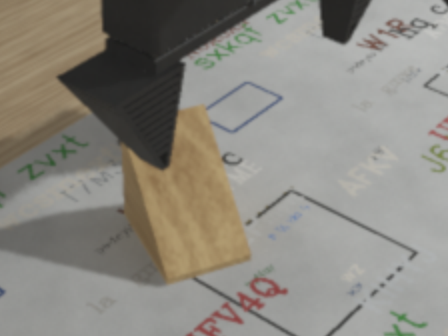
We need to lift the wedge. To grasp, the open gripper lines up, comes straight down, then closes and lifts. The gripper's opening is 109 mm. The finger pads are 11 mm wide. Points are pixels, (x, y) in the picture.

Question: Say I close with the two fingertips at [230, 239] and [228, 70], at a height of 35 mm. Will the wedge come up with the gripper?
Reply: No.
